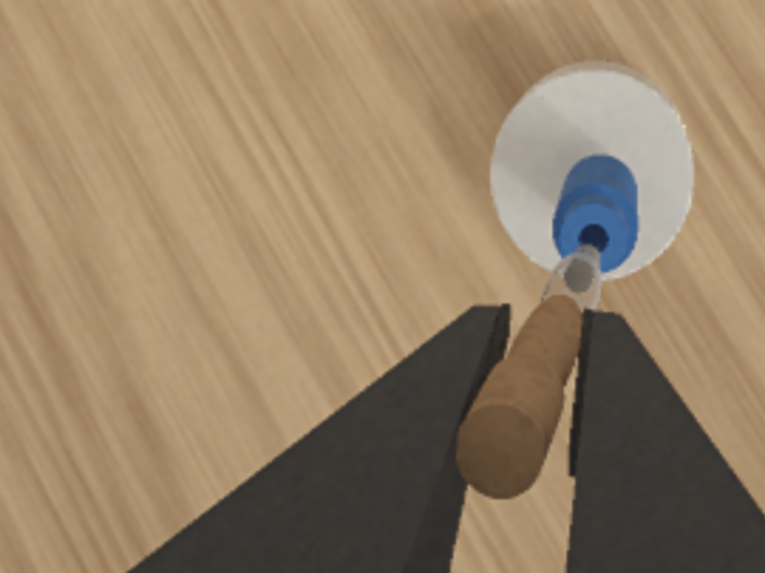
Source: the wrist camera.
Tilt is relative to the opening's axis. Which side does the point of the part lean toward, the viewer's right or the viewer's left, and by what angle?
The viewer's right, 6°
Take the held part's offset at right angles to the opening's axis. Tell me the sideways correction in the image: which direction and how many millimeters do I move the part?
Right, 1 mm
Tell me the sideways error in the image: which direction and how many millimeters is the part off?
Left, 1 mm
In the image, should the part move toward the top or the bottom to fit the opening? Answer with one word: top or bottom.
top
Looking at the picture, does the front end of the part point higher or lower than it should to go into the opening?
higher
